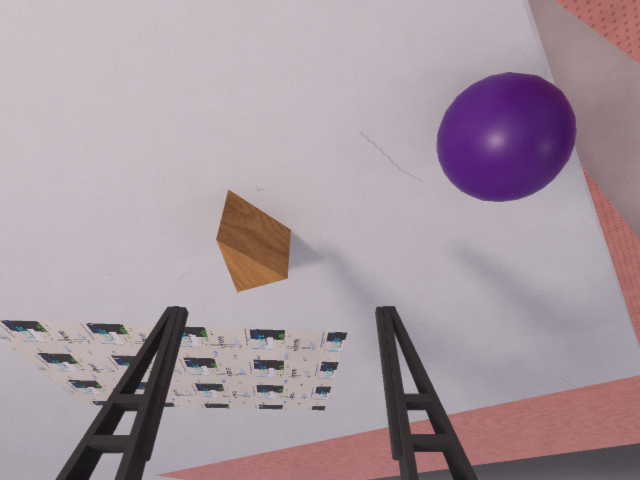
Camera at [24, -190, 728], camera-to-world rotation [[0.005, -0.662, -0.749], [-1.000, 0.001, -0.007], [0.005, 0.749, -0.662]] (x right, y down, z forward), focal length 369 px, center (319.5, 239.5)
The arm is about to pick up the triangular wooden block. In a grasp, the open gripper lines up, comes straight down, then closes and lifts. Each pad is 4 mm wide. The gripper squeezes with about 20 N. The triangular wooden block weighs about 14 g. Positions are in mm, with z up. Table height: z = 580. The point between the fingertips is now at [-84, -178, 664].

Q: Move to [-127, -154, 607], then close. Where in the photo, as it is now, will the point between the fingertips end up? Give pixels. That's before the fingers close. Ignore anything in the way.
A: [249, 257]

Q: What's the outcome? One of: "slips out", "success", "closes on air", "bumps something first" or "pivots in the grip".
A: success

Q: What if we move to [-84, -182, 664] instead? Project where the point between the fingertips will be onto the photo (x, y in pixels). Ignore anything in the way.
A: [294, 309]

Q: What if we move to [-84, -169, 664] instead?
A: [256, 309]

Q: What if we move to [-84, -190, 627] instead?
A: [317, 229]

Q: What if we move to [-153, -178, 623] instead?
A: [295, 309]

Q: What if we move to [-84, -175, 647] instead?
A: [276, 268]

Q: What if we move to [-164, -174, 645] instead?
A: [287, 357]

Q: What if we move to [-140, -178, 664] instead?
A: [290, 374]

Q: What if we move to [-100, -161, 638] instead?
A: [247, 275]
